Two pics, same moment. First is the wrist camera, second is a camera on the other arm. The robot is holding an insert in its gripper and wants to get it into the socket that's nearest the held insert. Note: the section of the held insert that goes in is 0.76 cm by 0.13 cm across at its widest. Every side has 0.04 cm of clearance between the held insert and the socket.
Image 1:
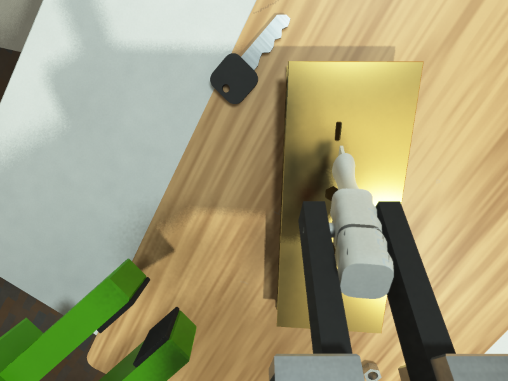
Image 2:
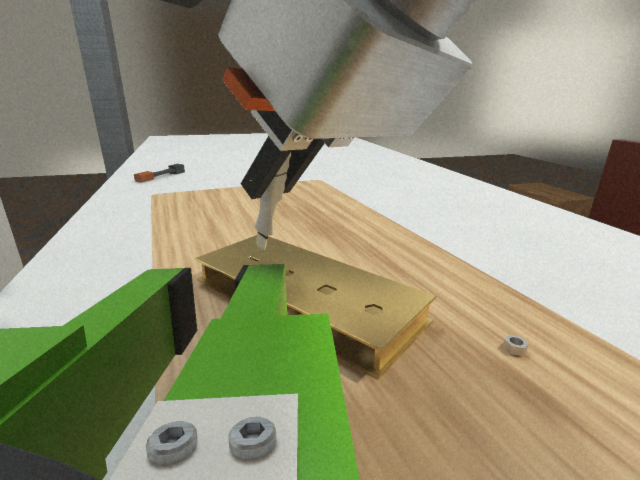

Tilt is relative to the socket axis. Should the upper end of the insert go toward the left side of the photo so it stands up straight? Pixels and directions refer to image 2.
Yes
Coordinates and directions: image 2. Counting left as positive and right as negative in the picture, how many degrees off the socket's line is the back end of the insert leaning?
-9°
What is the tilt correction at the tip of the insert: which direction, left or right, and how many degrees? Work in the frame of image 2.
Right, 9°
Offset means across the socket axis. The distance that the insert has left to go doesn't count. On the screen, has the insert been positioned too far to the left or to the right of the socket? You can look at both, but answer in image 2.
It has been positioned too far to the right.
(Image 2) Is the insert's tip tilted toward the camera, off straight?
No.
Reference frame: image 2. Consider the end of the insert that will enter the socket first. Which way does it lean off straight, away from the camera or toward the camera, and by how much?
Away from the camera, 18°
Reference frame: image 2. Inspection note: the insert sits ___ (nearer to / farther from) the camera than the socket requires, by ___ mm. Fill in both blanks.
Nearer to, 6 mm
